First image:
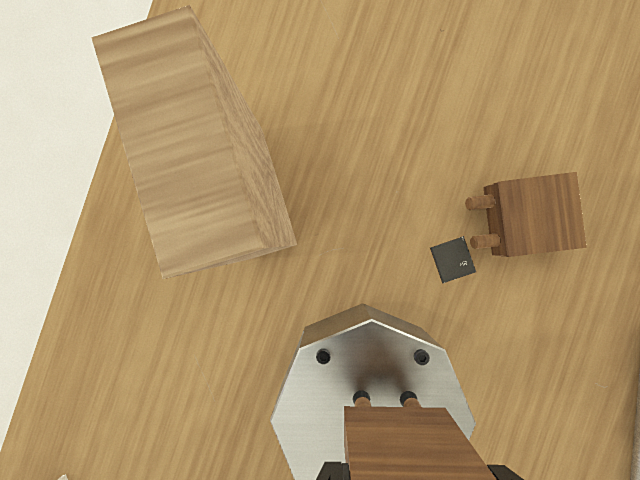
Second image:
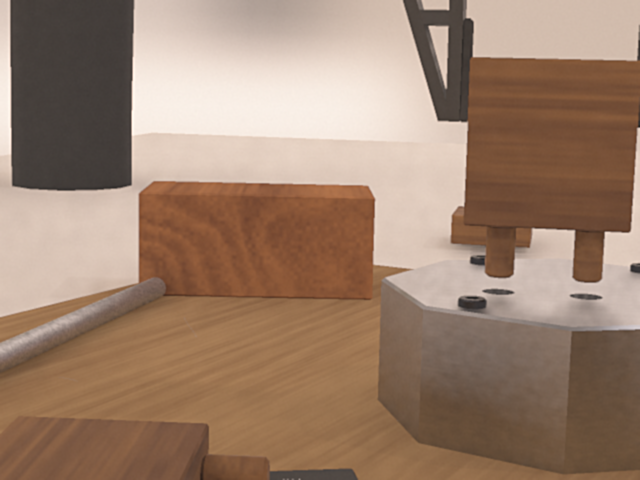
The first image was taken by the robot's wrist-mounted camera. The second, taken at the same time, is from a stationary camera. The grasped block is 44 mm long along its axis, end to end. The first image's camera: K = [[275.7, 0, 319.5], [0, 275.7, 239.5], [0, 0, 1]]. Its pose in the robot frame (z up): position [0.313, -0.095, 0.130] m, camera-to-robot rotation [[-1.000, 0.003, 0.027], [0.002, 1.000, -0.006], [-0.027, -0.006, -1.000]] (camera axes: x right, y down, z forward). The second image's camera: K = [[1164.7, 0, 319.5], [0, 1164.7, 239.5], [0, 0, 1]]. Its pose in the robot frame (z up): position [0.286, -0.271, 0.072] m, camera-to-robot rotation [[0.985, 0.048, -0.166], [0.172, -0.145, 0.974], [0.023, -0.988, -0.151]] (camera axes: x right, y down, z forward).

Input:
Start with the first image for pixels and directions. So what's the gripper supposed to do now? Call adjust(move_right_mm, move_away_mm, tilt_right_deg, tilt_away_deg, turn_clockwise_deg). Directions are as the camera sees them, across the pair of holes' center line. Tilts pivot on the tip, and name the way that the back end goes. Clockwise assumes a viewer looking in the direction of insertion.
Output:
adjust(0.0, 0.0, 0, 0, 0)
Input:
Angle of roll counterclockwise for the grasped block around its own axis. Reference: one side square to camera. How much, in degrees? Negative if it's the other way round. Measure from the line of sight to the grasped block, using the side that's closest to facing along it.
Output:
-20
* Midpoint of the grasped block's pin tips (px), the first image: (386, 404)
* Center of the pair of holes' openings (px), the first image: (384, 399)
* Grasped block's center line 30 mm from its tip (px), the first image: (412, 475)
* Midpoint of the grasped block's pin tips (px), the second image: (542, 278)
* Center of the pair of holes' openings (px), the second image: (542, 294)
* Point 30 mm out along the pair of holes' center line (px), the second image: (549, 144)
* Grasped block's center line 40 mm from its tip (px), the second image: (553, 77)
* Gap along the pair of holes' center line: 3.2 mm
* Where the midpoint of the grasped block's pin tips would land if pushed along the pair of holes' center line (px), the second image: (542, 294)
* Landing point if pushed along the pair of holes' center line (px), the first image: (384, 399)
